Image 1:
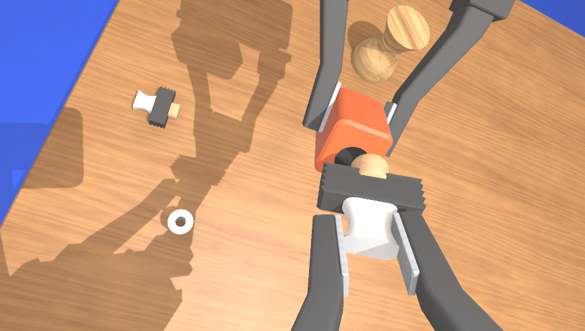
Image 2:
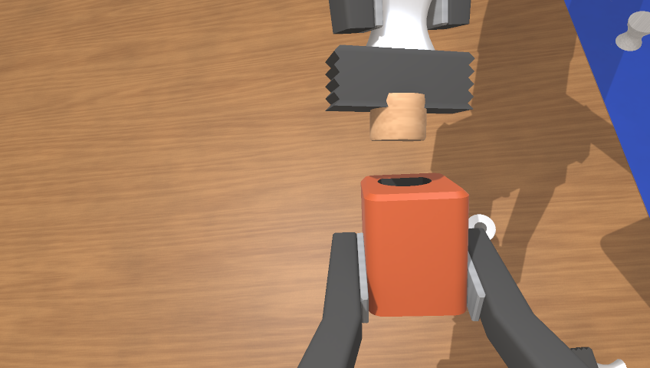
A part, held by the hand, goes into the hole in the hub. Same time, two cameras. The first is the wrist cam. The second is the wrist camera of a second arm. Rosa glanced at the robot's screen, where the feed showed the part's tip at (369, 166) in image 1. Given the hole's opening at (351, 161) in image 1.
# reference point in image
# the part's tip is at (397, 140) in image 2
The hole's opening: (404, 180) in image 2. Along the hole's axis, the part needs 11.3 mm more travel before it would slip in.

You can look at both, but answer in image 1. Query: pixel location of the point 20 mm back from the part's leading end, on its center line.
(369, 208)

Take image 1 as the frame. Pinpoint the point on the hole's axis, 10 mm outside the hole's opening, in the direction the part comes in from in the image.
(353, 176)

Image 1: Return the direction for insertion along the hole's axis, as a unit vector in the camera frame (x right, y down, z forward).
[0.08, -0.60, 0.80]

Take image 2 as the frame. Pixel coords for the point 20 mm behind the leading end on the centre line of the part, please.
(398, 54)

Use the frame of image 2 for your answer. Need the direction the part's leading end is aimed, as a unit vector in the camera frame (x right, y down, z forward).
[0.00, 1.00, 0.07]

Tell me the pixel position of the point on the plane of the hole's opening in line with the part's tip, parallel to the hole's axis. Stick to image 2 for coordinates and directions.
(398, 187)

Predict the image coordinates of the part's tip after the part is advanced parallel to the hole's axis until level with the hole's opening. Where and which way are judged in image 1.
(366, 149)

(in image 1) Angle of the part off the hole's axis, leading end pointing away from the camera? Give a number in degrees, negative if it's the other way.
-5

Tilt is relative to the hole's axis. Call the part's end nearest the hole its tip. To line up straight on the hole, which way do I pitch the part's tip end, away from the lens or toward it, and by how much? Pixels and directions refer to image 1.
Away from the lens, 5°

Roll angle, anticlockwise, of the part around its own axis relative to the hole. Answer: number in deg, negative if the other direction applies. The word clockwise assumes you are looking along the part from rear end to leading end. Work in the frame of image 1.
+14

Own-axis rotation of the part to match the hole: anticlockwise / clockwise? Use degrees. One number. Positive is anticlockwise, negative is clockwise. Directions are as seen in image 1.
-14

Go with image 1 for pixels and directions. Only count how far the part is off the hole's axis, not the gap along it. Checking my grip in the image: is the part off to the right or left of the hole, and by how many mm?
Right, 6.2 mm

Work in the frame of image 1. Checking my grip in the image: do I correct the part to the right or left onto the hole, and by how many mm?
Left, 6.2 mm

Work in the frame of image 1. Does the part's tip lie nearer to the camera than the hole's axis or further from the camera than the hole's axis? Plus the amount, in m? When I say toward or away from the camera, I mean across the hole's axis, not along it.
0.0049 m nearer

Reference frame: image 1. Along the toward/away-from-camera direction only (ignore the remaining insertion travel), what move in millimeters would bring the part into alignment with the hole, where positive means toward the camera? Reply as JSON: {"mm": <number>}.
{"mm": -4.9}

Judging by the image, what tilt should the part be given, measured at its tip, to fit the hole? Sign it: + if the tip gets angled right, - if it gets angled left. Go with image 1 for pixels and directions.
-6°

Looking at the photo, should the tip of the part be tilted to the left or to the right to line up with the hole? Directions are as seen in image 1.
To the left.

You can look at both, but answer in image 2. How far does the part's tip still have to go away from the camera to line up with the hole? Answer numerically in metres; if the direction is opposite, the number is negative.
+0.0077

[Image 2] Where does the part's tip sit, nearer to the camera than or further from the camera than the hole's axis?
nearer
